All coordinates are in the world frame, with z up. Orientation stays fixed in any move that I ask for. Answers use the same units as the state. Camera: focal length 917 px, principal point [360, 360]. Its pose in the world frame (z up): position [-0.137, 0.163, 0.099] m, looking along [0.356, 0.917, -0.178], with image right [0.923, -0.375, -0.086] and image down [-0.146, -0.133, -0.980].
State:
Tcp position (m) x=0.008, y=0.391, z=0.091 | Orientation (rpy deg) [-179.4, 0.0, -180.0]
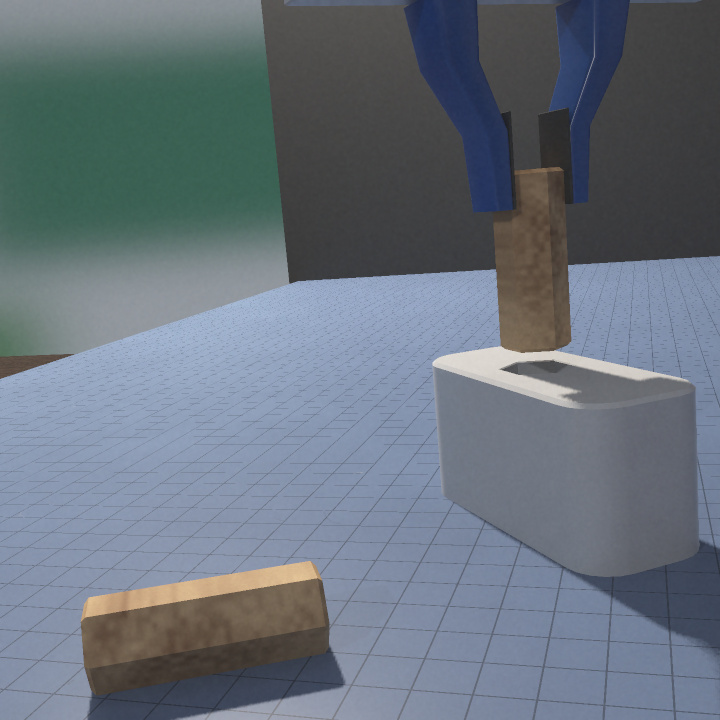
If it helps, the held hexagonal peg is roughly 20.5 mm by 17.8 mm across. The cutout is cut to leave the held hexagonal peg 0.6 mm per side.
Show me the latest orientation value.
[-179.4, 0.0, -180.0]
